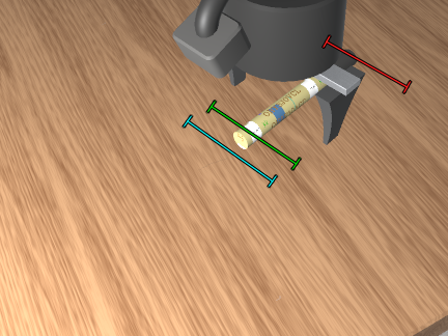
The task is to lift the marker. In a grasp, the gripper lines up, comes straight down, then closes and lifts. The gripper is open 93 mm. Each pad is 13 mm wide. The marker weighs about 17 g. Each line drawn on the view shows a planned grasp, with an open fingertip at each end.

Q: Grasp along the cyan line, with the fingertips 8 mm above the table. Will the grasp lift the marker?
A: No.
